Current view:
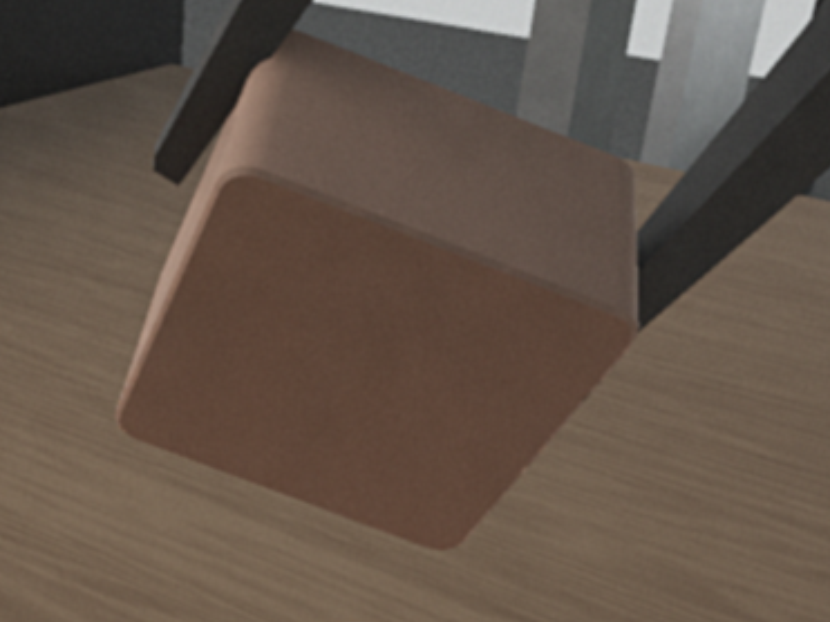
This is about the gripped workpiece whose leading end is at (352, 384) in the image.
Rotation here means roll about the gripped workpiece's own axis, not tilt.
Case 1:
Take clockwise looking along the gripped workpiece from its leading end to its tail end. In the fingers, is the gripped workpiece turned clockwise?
no
